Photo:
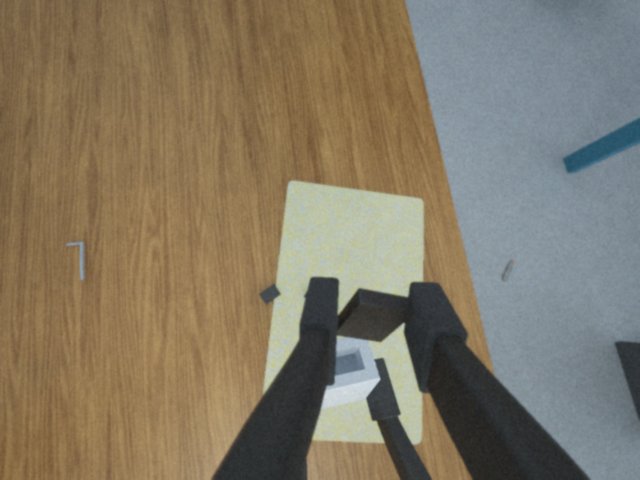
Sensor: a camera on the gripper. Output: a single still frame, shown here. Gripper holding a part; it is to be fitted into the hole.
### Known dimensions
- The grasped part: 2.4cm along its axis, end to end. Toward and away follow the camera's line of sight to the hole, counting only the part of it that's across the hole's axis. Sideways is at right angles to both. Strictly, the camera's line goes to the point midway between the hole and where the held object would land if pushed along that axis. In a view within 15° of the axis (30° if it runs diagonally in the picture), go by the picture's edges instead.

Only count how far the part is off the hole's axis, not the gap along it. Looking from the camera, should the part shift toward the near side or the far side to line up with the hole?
Near side

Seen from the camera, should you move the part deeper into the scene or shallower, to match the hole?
Shallower

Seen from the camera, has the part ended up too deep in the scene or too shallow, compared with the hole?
Too deep

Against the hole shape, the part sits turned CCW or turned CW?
CW

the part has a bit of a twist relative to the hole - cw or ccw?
cw

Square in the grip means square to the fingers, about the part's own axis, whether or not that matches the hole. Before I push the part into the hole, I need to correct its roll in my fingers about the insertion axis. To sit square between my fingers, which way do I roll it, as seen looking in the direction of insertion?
Clockwise

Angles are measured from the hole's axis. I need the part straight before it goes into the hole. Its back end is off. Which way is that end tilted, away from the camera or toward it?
Away from the camera.

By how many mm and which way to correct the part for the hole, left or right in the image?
3 mm left

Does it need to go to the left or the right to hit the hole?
left

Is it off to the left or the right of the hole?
right

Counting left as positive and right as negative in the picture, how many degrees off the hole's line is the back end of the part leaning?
-11°

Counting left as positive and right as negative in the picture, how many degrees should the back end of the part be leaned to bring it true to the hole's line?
11°
